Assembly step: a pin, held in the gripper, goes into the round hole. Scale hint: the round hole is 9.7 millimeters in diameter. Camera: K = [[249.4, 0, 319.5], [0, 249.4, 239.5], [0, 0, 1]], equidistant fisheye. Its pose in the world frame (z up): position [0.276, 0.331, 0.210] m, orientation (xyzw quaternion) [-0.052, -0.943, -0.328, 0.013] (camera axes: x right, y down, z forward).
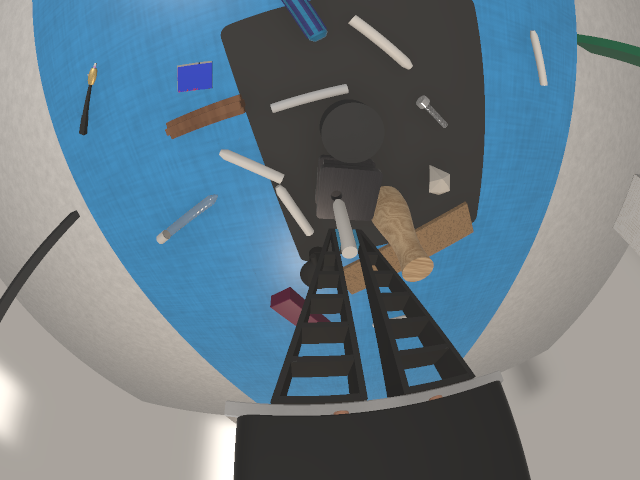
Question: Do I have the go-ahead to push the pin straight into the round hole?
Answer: Yes. It's lined up and straight, so slide it straight in.
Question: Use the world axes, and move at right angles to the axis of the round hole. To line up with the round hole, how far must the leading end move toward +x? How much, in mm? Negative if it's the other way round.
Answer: 0
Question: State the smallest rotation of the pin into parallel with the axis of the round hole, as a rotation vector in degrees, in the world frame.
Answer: [0, 0, 0]
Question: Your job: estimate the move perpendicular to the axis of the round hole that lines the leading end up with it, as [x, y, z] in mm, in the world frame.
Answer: [0.0, 0.0, 0.0]
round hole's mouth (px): (336, 195)
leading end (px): (338, 201)
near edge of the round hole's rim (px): (335, 190)
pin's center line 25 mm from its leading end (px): (342, 219)
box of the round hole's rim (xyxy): [330, 190, 342, 200]
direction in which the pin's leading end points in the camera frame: [-0.06, -0.62, 0.78]
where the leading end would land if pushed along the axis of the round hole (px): (336, 195)
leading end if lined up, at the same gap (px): (338, 201)
